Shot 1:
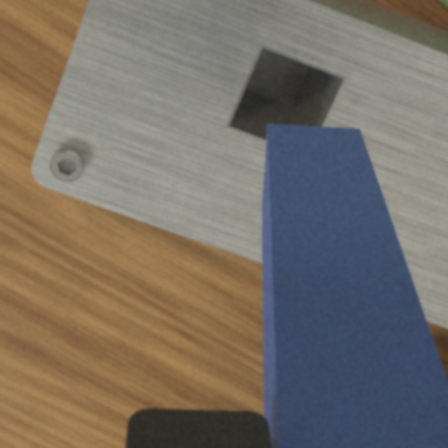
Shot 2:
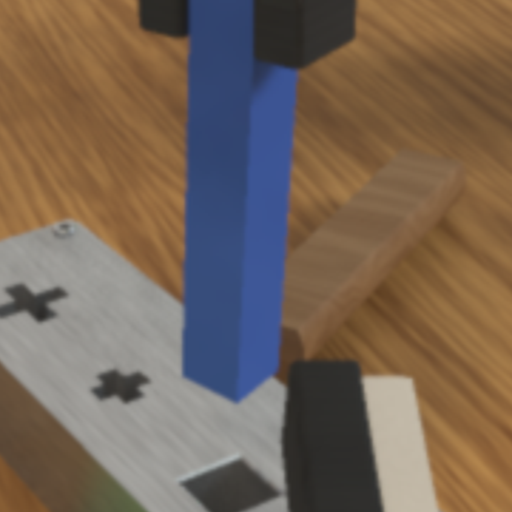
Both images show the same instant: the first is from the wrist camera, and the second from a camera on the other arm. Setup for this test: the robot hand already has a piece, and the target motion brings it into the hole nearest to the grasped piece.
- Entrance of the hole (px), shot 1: (286, 104)
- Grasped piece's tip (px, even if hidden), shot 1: (309, 168)
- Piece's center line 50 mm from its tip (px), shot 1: (340, 368)
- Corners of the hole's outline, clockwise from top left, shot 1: (263, 48), (344, 80), (308, 157), (229, 127)
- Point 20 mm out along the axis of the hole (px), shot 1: (300, 147)
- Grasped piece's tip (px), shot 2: (229, 376)
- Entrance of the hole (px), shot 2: (229, 486)
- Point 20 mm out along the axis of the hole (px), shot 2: (229, 399)
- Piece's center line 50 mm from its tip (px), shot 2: (240, 132)
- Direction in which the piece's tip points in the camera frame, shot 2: [0.01, 0.83, 0.56]
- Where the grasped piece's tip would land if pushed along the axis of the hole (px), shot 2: (230, 480)
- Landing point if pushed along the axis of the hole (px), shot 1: (291, 113)
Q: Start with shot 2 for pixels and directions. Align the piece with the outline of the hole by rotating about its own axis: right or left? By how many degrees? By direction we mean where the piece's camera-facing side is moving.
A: Left, 19°
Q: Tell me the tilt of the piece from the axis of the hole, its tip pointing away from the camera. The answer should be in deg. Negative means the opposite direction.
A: 4
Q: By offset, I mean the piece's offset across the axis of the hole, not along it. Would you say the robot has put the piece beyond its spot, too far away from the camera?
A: Yes
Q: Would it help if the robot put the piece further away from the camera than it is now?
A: No
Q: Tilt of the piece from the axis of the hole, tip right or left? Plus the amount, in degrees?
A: Left, 2°
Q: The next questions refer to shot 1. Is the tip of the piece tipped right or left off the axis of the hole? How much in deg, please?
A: Right, 3°
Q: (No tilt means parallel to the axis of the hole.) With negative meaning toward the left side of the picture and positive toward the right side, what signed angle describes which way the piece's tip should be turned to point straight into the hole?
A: -3°
